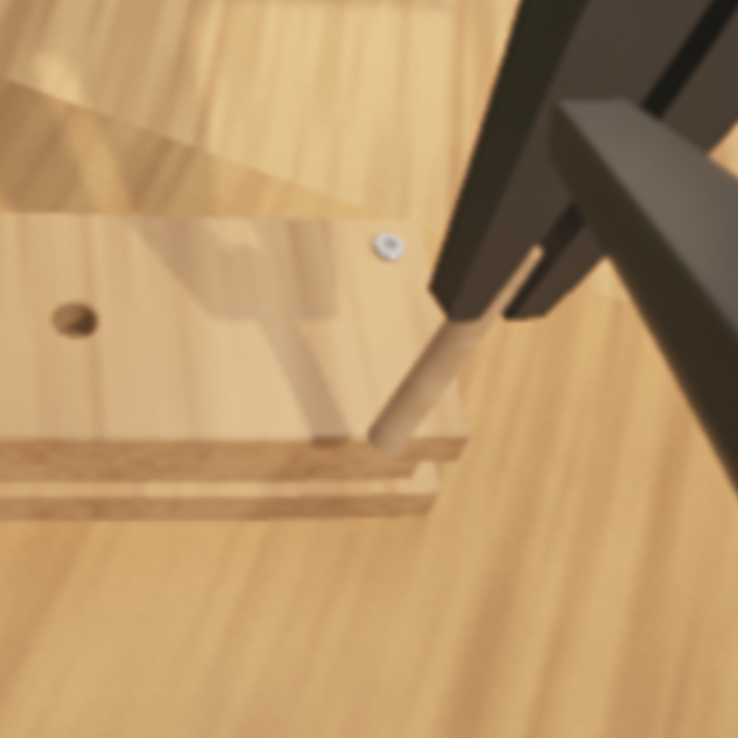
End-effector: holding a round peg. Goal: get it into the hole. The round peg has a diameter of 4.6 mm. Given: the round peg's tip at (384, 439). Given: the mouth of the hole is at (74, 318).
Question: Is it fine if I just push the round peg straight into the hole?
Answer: Not yet. Tilt the round peg's top 11.3° left and 14.4° towards the camera, pivoting on its tip. Move the round peg 38.5 mm left and 9.1 mm away from the camera. Then push it straight in.
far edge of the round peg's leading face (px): (385, 426)
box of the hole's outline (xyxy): [51, 300, 96, 337]
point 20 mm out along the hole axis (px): (92, 210)
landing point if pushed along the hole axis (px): (368, 471)
